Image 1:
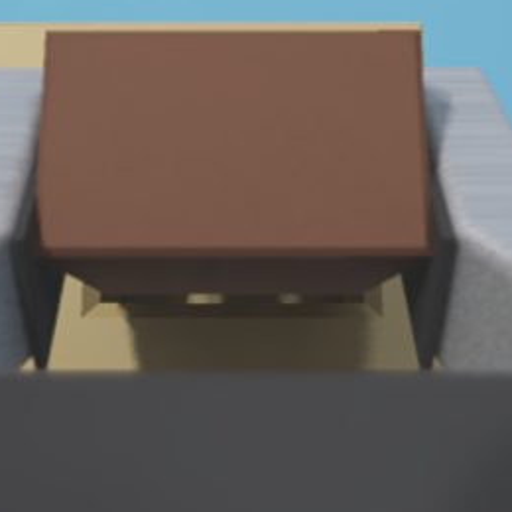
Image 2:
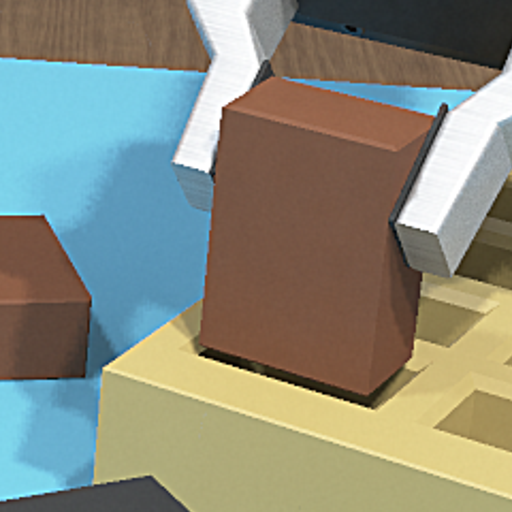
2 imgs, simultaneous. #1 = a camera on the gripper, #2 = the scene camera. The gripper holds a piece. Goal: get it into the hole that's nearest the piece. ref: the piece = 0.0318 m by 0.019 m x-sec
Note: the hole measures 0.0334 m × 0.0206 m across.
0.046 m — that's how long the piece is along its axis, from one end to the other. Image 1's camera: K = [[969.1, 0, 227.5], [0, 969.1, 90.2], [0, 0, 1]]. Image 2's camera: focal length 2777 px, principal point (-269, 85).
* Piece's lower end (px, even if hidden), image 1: (233, 218)
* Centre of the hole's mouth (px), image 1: (231, 219)
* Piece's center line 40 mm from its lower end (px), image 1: (232, 153)
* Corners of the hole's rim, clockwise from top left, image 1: (103, 140), (360, 140), (366, 301), (97, 302)
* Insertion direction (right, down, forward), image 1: [0.00, 0.27, 0.96]
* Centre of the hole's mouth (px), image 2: (305, 355)
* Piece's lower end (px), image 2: (304, 354)
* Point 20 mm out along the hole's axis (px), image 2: (317, 250)
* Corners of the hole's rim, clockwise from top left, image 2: (193, 348), (245, 310), (418, 361), (370, 403)
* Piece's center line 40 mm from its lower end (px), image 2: (328, 142)
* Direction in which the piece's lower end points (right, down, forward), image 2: [-0.03, 0.94, 0.35]
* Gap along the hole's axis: 0 mm
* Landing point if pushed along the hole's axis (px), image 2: (304, 355)
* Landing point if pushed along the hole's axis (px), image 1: (233, 218)

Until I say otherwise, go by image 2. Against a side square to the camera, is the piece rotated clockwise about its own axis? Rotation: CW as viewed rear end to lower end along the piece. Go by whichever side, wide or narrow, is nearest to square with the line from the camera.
Yes

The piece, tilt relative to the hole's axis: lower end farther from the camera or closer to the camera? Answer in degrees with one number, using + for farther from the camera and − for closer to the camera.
0

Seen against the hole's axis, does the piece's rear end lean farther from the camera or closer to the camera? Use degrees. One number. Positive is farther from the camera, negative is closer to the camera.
0

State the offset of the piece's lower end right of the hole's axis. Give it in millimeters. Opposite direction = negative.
0
